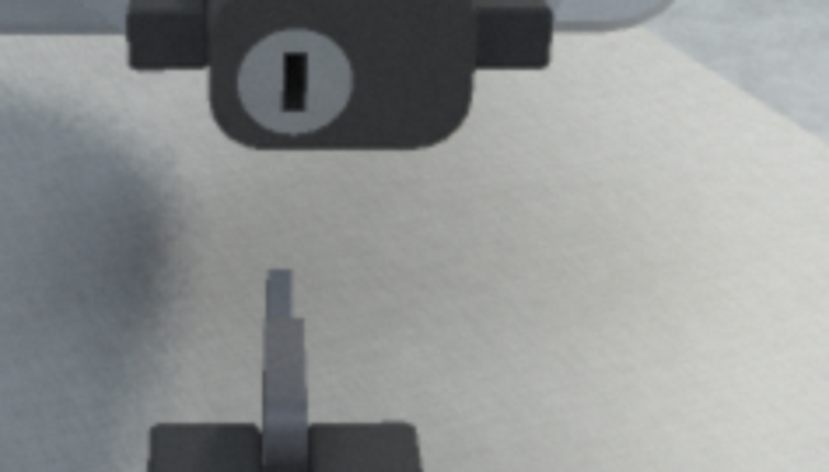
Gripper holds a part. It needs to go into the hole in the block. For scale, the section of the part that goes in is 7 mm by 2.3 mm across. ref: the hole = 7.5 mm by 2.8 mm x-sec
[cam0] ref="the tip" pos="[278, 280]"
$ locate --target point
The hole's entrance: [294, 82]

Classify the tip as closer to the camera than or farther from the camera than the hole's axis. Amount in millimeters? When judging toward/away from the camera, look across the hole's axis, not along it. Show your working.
Tip at [278, 280], hole at [294, 82]
Gap along the axis ≈ 40.3 mm
Pushed straight in, it lands at [269, 94]
Its miss has a component of 10.3 px farther from the camera
Scale that way ≈ 7.99 px/mm
Offset = 10.3 / 7.99 = 1.3 mm
=> Farther, 1.3 mm

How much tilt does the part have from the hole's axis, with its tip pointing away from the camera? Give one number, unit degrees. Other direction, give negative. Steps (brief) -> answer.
Tip at [278, 280]
30 mm back along its center line: [283, 462]
If it were straight, that would be at [287, 467]
The difference has a component of 5.2 px closer to the camera
At about 9.39 px/mm, that's 5.2 / 9.39 = 0.6 mm
Its back end leans asin(0.6 / 30) = 1° that way, so its tip points farther from the camera
=> 1

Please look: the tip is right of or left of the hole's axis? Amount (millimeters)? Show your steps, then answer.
Tip at [278, 280], hole at [294, 82]
Gap along the axis ≈ 40.3 mm
Pushed straight in, it lands at [269, 94]
Its miss has a component of 26.4 px left
Scale that way ≈ 8.77 px/mm
Offset = 26.4 / 8.77 = 3.0 mm
=> Left, 3.0 mm

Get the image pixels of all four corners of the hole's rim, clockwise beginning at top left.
[283, 52], [308, 52], [306, 112], [281, 112]

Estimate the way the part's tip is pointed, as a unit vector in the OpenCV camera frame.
[0.03, -0.58, 0.81]

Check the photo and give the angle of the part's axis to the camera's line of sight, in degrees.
31°

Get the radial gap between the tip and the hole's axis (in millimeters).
3.3 mm
